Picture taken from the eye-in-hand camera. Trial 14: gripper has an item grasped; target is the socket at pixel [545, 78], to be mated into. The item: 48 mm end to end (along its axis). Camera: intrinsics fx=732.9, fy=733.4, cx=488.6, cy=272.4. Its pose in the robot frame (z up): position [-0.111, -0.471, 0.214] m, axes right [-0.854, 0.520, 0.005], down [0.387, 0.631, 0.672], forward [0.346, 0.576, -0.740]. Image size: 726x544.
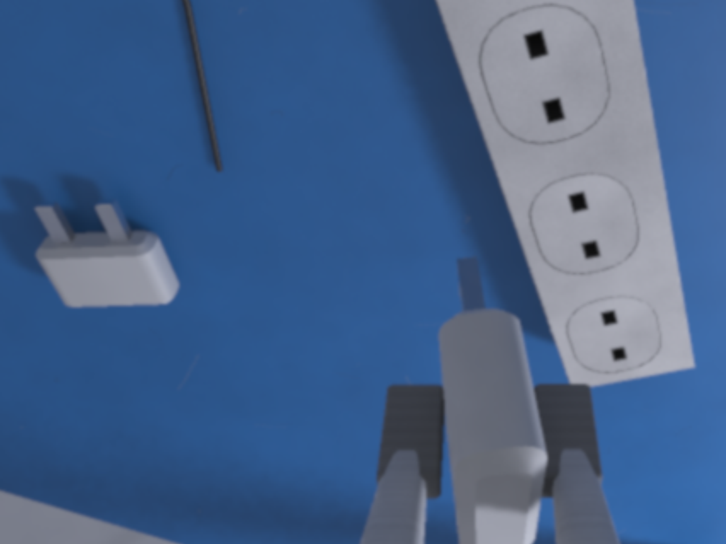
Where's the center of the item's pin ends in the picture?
(467, 300)

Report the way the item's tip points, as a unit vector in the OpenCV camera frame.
[-0.14, -0.76, 0.63]

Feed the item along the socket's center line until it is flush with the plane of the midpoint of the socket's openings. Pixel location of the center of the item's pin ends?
(472, 92)

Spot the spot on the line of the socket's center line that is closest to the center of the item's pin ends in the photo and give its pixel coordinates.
(571, 284)

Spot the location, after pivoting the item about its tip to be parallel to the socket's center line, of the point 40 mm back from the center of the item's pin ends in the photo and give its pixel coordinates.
(463, 465)

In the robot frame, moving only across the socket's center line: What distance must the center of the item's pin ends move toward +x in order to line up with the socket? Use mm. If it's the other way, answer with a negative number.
-21

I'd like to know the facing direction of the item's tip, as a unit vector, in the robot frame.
[0.04, -0.19, -0.98]

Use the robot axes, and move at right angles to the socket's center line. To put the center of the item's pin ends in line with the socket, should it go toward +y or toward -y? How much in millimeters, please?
+y, 7 mm

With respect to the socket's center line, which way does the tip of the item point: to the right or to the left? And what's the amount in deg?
Left, 7.1°

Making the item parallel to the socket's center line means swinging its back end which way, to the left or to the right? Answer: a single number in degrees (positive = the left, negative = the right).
7.1

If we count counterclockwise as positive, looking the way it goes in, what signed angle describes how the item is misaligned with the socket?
-16.4°

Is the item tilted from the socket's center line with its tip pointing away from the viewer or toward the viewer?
Toward

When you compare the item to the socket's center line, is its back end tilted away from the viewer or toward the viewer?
Away

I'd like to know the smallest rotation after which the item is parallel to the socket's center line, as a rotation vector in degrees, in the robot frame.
[11, 2, 0]

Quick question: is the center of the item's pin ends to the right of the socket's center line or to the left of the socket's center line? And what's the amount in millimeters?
Left, 22 mm

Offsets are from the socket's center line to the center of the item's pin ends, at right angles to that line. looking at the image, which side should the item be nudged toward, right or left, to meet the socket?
right

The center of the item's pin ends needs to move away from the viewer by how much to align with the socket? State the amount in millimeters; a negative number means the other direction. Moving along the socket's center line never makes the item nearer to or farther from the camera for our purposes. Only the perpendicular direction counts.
-3

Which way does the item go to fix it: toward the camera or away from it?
Toward the camera, 3 mm.
